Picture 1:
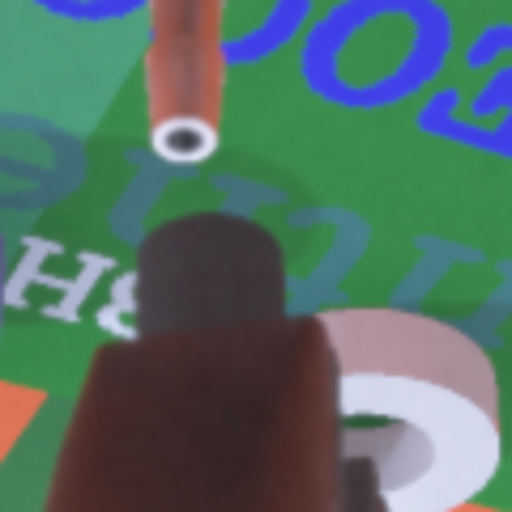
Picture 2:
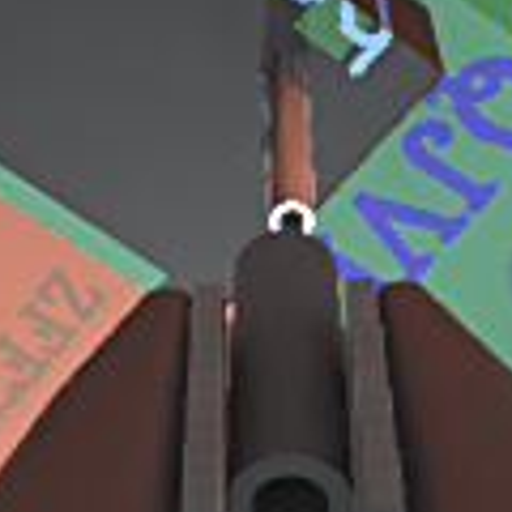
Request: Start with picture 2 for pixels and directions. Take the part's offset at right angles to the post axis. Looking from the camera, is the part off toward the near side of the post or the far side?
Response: Near side

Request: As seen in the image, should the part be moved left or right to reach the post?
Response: Right

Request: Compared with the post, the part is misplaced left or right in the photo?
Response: Left
